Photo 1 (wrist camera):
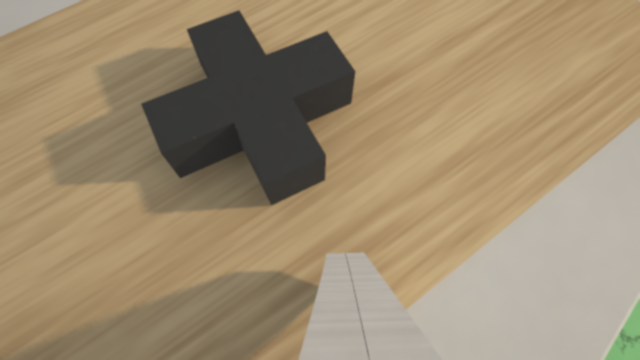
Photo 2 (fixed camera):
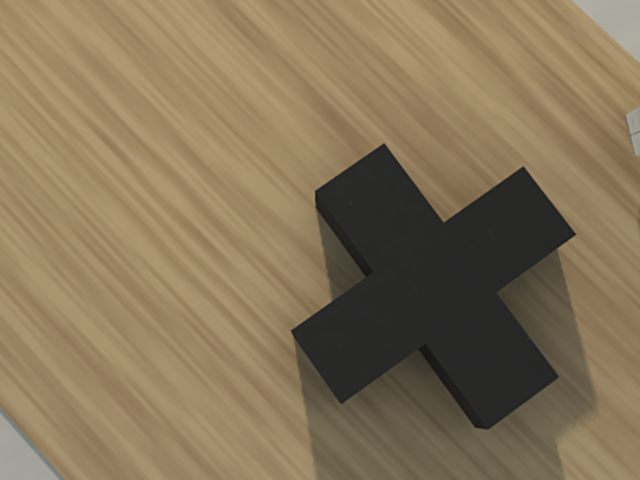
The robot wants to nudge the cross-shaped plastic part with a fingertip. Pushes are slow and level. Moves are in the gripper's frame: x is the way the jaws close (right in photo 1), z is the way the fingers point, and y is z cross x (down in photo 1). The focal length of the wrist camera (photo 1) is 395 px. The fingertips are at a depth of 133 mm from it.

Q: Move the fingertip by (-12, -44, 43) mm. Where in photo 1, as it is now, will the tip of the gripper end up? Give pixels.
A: (306, 115)

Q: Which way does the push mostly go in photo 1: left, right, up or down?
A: up

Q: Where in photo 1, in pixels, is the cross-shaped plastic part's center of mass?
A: (254, 103)

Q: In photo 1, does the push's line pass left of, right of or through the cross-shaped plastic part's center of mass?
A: Right of it

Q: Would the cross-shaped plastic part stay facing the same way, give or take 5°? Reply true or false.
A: false

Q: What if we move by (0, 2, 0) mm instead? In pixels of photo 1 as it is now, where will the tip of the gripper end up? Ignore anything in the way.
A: (344, 273)

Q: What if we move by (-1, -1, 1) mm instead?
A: (341, 262)
